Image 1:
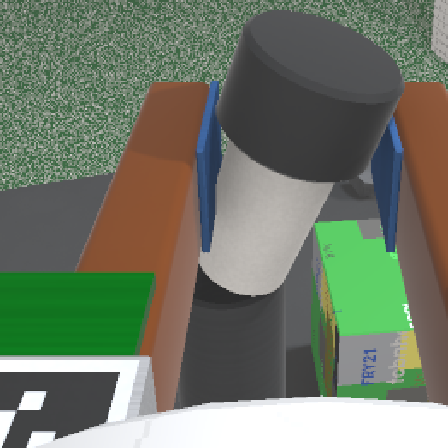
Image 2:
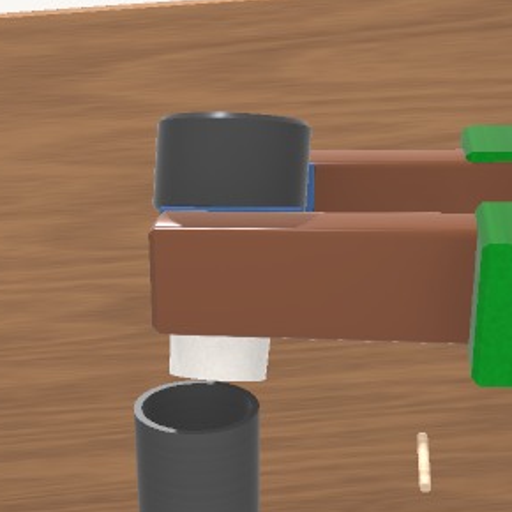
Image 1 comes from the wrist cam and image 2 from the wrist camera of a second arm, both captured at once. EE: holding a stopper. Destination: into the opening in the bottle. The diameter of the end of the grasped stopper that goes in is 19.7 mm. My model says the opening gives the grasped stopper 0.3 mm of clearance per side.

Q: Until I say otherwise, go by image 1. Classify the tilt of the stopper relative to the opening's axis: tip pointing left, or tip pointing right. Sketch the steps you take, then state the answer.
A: Tip at (242, 259)
30 mm back along its center line: (293, 131)
If it were straight, that would be at (237, 119)
The difference has a component of 55.8 px right
At about 5.87 px/mm, that's 55.8 / 5.87 = 9.5 mm
Its tail end leans asin(9.5 / 30) = 18° that way, so its tip points left
Answer: left

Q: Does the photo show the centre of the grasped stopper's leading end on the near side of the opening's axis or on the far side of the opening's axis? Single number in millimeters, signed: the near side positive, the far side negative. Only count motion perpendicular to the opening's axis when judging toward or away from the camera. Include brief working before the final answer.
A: Image 1: tip at (242, 259), opening at (226, 266)
Image 2: tip at (217, 375), opening at (196, 405)
Let g be the gap along the axis, d the offset away from image 1's camera, and s the offset to the right in image 1
s ≈ 3.0 mm
In image 1 it looks 1.1 mm out along the axis: 0.76 g + 0.65 d - 0.01 s = 1.1
In image 2 it looks 4.0 mm across the axis (right is positive): -1.0 d + 0.07 s = 4.0
Solving: g = 4.7 mm, d = -3.8 mm
Answer: 3.8

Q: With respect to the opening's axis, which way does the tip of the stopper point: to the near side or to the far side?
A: far side

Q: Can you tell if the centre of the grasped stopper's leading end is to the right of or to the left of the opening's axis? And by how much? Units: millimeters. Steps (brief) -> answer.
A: Tip at (242, 259), opening at (226, 266)
Gap along the axis ≈ 4.8 mm
Pushed straight in, it lands at (242, 278)
Its miss has a component of 15.6 px right
Scale that way ≈ 5.17 px/mm
Offset = 15.6 / 5.17 = 3.0 mm
Answer: 3.0 mm right
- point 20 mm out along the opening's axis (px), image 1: (222, 180)
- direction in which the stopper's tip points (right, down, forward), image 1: [-0.32, 0.84, 0.44]
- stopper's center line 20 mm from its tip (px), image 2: (224, 267)
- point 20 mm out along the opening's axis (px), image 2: (193, 304)
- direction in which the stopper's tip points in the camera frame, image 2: [-0.05, 0.99, 0.13]
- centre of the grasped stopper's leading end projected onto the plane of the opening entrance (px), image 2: (217, 399)
